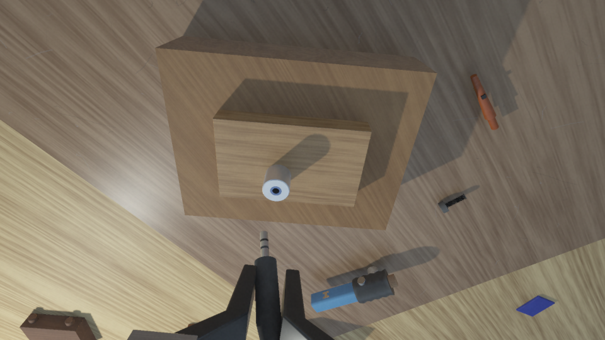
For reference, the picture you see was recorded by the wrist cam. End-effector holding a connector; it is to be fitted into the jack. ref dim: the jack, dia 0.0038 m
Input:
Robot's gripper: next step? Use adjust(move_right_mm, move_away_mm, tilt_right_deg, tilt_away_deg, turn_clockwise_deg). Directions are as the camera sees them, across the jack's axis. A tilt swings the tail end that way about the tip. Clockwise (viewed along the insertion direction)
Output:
adjust(2.5, 1.6, -11, -11, 0)

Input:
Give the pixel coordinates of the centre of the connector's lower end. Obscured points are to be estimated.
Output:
(263, 232)

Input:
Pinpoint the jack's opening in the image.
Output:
(275, 190)

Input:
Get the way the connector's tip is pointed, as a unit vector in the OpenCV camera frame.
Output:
[-0.14, -0.70, 0.70]

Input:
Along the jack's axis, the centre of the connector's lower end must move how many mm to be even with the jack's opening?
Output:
32.7 mm

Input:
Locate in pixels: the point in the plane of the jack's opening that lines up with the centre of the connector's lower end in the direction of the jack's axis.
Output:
(271, 187)
